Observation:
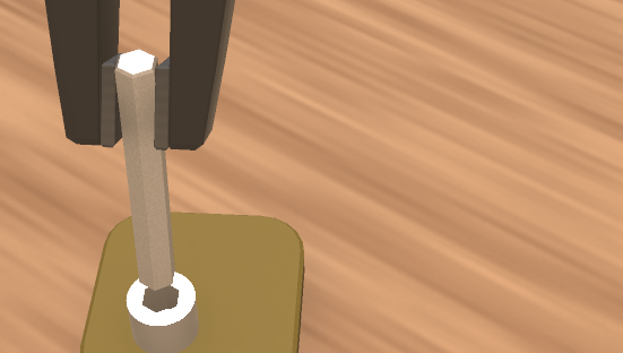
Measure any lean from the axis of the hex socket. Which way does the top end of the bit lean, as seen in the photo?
Right
